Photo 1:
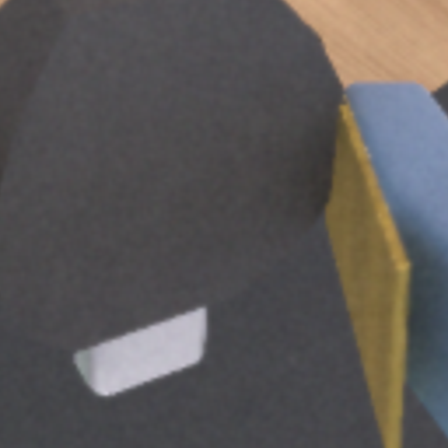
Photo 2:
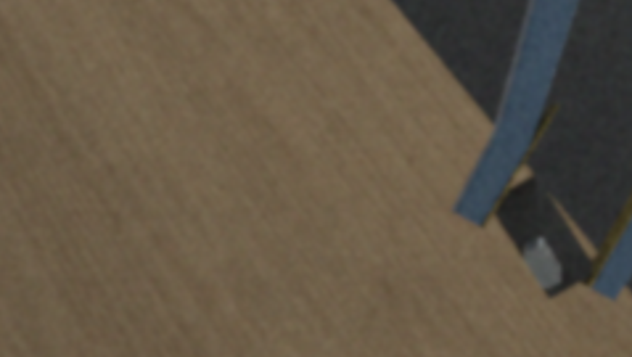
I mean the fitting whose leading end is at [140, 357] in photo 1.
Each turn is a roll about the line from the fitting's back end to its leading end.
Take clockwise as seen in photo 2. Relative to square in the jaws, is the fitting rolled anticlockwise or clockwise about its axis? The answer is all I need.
clockwise
